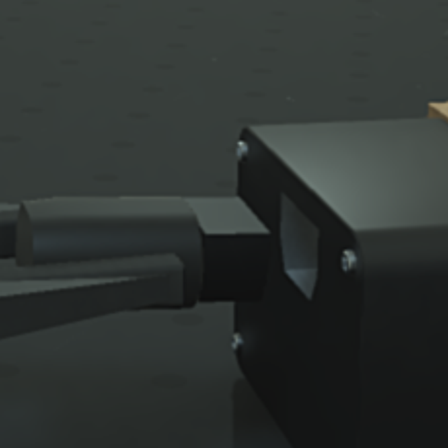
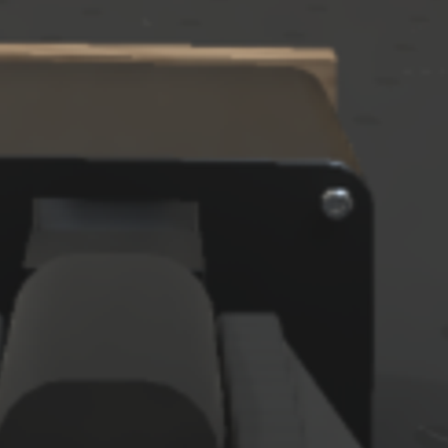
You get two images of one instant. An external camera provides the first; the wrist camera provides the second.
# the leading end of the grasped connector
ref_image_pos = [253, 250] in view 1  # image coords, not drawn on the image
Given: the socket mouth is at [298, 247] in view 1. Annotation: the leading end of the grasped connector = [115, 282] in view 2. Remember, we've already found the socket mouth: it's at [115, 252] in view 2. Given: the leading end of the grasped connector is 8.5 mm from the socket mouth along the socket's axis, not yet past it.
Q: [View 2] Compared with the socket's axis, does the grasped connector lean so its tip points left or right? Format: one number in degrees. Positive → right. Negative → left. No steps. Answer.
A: 1.0
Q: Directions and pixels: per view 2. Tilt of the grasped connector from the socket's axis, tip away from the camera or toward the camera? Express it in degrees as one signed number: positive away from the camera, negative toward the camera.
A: 2.1
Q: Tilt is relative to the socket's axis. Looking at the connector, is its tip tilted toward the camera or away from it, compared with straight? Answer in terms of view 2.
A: away
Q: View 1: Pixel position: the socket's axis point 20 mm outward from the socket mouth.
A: [191, 253]
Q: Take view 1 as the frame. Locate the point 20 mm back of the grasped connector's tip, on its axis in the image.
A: [144, 252]
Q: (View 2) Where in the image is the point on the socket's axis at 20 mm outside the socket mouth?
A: [114, 326]
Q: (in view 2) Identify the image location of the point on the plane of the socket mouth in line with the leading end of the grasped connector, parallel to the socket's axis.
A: [116, 252]
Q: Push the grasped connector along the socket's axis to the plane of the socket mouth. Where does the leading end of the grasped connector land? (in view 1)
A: [298, 248]
